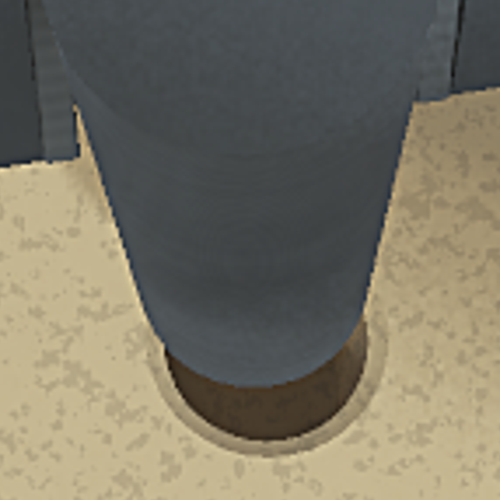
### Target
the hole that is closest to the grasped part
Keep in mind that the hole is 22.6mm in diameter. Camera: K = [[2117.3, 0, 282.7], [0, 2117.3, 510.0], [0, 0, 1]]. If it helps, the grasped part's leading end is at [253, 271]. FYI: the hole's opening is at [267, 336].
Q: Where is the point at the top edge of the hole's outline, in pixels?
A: [267, 235]

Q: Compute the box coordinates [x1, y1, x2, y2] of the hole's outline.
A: [164, 235, 370, 438]

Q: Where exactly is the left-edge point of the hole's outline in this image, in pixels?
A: [163, 335]

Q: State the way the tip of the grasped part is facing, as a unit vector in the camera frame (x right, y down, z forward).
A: [-0.01, 0.09, 1.00]

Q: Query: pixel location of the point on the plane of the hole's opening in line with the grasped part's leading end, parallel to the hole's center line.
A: [234, 334]

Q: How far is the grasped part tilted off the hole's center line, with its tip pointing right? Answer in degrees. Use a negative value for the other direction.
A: 4

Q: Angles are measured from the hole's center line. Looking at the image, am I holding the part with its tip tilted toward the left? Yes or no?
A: No
